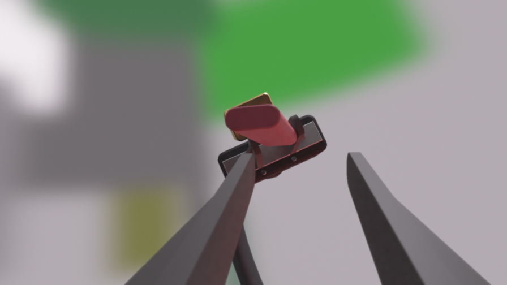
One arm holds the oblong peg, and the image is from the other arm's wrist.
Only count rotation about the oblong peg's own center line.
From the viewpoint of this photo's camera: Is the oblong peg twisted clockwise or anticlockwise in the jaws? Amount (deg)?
clockwise, 22 degrees

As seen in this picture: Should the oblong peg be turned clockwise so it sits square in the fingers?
no

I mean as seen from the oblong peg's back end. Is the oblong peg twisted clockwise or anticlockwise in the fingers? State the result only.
anticlockwise
